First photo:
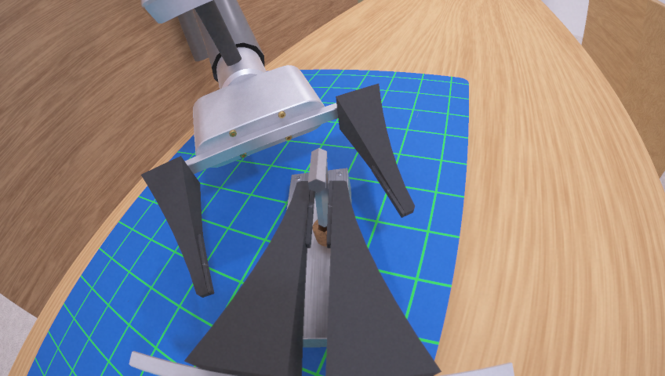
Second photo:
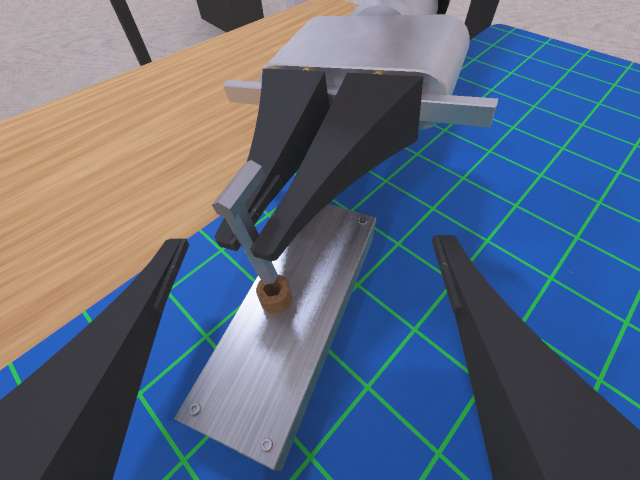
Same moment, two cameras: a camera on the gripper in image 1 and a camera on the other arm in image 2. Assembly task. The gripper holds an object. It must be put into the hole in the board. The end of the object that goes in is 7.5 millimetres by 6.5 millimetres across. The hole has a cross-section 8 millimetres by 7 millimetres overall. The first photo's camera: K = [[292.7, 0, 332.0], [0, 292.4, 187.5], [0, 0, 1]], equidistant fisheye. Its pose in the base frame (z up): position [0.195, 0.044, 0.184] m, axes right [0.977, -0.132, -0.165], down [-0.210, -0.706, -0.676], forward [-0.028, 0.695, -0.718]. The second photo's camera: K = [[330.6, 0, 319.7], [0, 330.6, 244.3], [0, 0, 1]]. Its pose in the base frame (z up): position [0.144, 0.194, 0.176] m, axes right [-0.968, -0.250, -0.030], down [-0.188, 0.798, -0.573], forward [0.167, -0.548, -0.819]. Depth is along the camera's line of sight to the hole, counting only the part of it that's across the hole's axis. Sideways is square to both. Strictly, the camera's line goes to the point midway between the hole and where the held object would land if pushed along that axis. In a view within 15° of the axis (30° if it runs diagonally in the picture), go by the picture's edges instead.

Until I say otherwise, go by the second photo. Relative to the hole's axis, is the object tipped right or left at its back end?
left
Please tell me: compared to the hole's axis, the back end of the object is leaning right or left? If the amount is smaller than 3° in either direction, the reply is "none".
left
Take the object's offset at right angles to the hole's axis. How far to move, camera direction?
1.9 mm toward the camera.
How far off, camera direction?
1.9 mm too far from the camera.
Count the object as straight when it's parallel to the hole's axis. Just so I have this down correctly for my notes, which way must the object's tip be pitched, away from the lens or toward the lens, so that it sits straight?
Away
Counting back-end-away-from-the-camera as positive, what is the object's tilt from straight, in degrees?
5 degrees
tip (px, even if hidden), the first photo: (324, 221)
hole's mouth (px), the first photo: (324, 226)
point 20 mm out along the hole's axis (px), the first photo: (316, 202)
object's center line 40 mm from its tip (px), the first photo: (319, 164)
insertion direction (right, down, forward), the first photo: [0.17, 0.68, 0.72]
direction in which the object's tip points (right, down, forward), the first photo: [0.04, 0.69, 0.72]
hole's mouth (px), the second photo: (272, 288)
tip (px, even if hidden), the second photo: (269, 277)
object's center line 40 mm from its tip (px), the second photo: (232, 207)
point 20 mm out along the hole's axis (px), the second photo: (264, 261)
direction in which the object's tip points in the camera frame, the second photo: [0.15, 0.60, 0.79]
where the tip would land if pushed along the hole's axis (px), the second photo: (271, 284)
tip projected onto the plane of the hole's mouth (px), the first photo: (326, 228)
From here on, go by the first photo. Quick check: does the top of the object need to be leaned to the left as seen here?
Yes.
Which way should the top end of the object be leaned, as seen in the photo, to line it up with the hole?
Left
